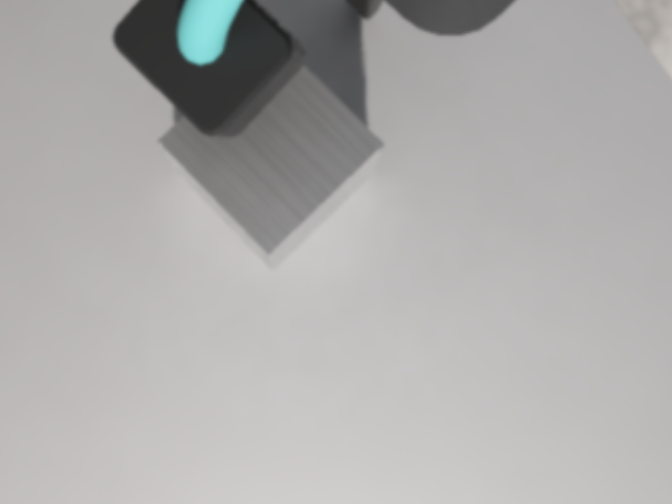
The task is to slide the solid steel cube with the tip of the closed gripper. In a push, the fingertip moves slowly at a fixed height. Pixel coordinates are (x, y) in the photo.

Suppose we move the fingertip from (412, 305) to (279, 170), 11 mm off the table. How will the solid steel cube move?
It slides along with almost no turn.
